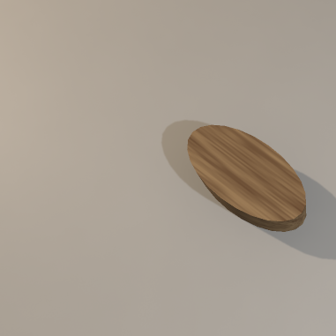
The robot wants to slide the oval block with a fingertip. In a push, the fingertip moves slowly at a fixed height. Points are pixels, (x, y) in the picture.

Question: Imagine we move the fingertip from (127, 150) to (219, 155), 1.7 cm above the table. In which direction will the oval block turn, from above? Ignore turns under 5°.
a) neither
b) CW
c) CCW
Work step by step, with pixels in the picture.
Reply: In the picture, it goes mostly right.
The center of mass is at (248, 178). Projected to the push's height, it's at (246, 174).
The push's line passes above the center of mass.
Pushing right, above the center of mass, turns it clockwise.
Answer: b
